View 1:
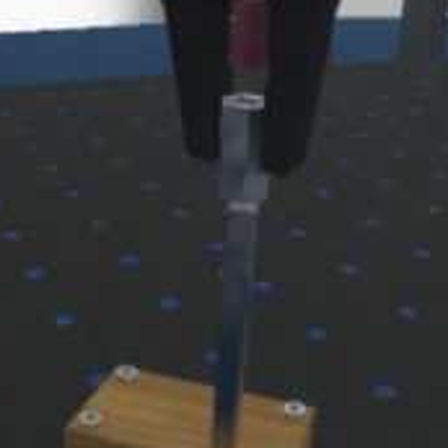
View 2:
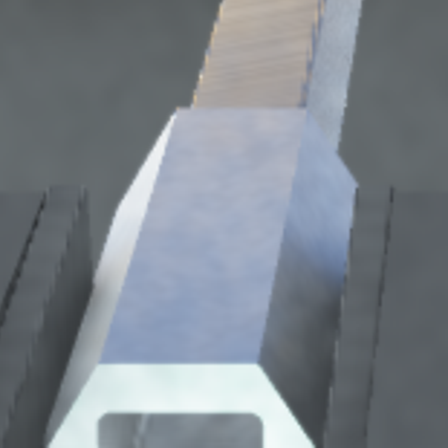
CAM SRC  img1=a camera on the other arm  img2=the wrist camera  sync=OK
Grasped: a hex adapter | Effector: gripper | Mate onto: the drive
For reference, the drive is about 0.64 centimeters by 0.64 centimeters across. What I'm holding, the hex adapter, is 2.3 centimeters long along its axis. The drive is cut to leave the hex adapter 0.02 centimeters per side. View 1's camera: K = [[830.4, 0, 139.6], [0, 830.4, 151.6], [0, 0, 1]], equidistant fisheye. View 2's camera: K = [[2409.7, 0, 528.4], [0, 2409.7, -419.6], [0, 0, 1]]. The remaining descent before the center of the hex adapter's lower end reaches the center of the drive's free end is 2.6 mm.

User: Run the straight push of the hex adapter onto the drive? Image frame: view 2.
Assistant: No. Turn the hex adapter 11° counterclockwise, as seen from its rear end. Then guide it straight on.
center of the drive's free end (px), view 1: (241,205)
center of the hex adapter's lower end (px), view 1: (242,195)
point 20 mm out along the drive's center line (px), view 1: (246,123)
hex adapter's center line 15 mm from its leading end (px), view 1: (245,133)
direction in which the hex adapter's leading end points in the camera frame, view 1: [-0.01, 0.95, 0.30]
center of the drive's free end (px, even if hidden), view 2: (253,181)
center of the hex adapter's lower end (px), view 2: (246,207)
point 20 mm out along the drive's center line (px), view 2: (201,409)
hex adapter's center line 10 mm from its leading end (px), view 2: (221,315)
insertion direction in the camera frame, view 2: [0.00, -0.24, 0.97]
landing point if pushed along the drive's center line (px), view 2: (252,181)
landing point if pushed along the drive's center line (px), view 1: (241,205)
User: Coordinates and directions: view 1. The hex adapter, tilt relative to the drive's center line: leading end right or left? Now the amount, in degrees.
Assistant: 0°
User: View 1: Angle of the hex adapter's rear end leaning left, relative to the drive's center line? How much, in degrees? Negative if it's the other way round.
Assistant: 0
